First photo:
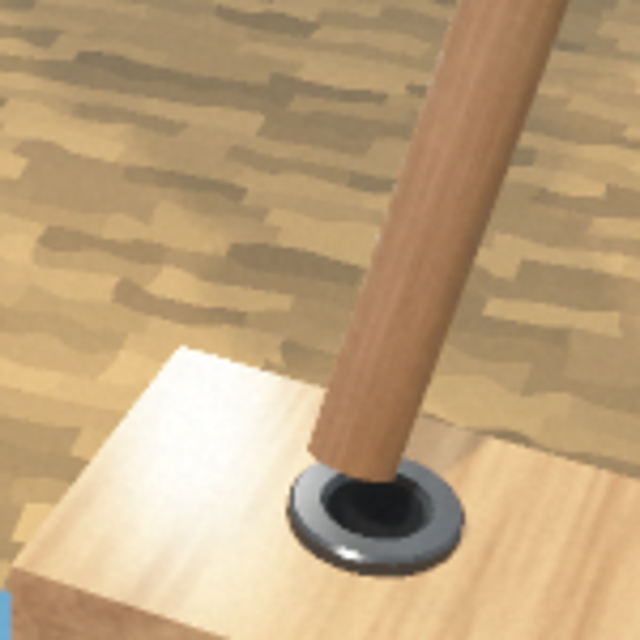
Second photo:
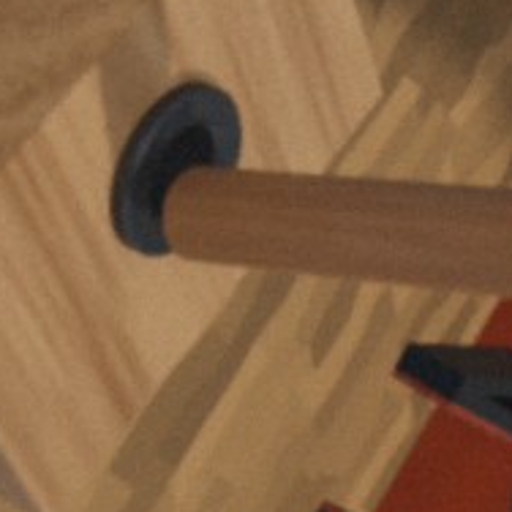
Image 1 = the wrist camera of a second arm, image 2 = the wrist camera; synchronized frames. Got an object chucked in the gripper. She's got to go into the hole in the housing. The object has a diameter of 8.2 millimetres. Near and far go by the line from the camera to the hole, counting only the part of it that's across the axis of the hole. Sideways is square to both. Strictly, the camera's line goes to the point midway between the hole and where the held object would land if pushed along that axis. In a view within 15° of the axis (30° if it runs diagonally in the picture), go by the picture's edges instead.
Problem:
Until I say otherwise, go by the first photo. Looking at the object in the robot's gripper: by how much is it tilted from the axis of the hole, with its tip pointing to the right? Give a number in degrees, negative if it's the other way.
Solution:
-9

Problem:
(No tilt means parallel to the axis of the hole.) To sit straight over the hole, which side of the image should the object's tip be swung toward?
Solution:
Right

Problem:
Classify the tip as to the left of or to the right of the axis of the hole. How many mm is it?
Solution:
Left, 2.9 mm

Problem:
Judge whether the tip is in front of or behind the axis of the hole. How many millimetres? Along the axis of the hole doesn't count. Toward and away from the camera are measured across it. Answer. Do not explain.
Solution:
Behind, 0.6 mm

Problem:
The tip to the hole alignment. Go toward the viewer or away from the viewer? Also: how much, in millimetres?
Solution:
Toward, 0.6 mm

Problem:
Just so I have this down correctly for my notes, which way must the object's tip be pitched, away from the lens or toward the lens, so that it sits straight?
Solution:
Away

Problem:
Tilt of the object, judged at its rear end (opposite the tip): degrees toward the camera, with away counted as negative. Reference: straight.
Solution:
-19°
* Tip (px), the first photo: [351, 461]
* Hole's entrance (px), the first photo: [377, 502]
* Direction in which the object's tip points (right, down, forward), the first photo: [-0.27, 0.84, 0.46]
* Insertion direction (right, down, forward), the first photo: [-0.06, 0.69, 0.72]
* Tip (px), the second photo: [198, 213]
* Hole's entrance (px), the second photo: [187, 173]
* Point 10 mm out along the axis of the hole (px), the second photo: [278, 214]
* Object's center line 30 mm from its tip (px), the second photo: [466, 238]
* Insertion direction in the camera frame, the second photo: [-0.85, -0.27, 0.45]
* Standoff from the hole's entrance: 3.5 mm
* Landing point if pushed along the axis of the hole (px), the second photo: [167, 199]
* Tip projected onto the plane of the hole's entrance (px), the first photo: [345, 493]

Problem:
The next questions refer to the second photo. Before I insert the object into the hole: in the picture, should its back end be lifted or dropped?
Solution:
Dropped

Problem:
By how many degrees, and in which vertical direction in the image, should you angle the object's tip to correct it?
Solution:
13° up

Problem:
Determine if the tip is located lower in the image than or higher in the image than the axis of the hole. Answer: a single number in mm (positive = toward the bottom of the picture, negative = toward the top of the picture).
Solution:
2.7

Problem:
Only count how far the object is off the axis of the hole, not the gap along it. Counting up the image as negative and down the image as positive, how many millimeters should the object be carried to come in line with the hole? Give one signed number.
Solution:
-2.7 mm
